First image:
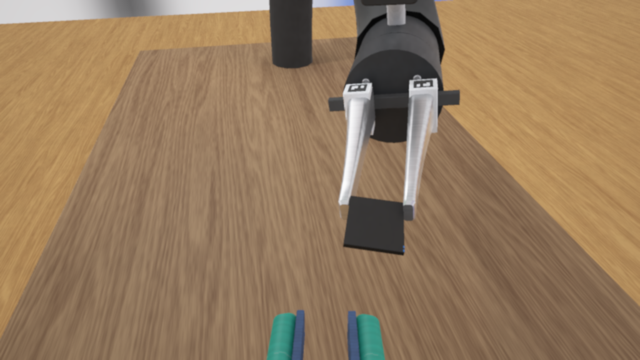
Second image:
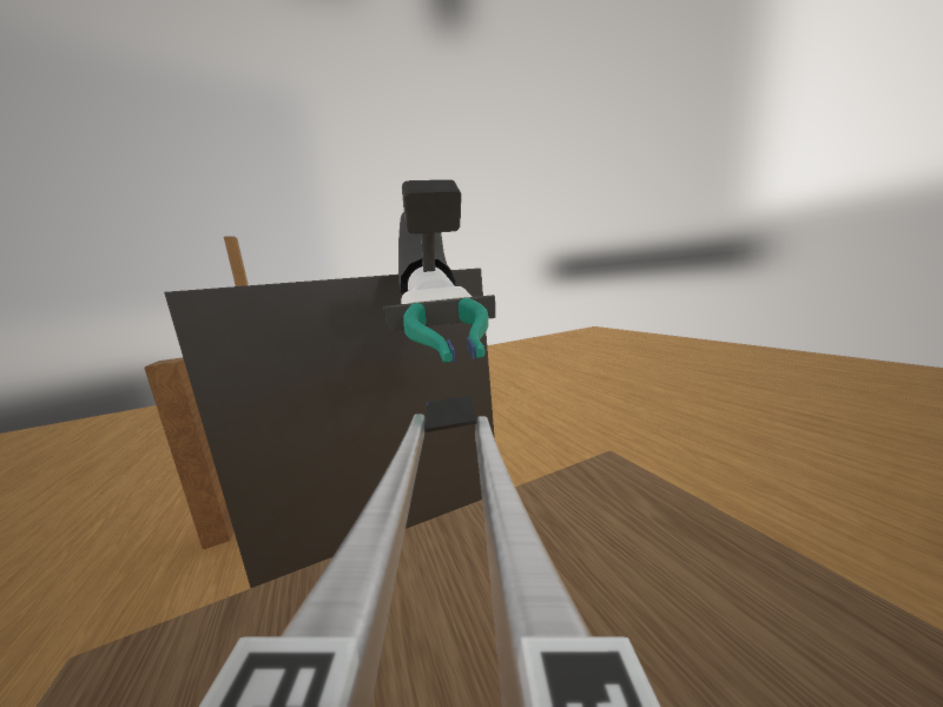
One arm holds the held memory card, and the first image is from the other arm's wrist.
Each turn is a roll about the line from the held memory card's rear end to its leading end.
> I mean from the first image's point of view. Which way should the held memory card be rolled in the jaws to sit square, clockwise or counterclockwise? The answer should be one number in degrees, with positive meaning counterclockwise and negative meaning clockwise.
12
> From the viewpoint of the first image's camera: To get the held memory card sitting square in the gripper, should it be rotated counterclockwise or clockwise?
counterclockwise
